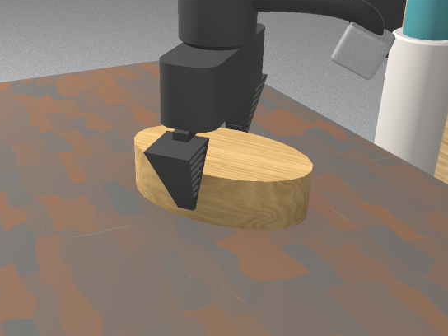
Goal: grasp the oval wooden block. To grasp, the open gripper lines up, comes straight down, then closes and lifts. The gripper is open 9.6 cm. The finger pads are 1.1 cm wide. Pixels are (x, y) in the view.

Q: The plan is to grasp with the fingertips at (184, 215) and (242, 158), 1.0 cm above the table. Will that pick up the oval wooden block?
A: Yes.
